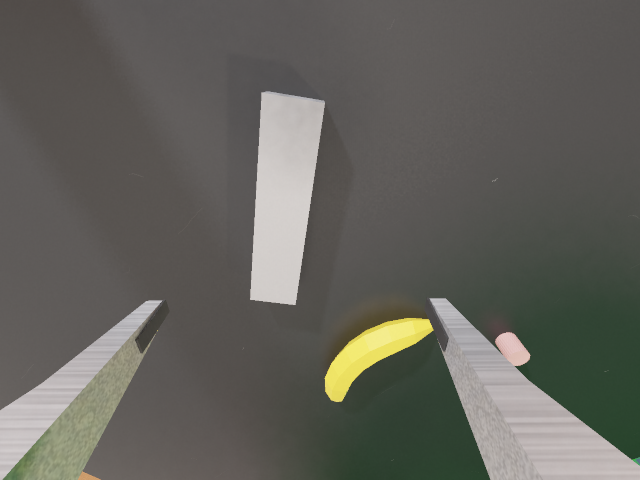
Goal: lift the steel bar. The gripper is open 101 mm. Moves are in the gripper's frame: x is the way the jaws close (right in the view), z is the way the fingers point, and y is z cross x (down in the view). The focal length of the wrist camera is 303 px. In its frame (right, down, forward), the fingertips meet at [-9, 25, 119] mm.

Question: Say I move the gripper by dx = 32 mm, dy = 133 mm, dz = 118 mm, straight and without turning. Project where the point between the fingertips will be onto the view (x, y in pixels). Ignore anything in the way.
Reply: [345, 332]

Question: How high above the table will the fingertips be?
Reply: 36 mm

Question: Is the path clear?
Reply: Yes

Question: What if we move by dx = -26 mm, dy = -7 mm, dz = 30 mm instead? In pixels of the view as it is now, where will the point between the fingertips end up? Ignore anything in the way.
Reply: [244, 250]

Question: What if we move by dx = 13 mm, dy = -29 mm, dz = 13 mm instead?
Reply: [328, 222]
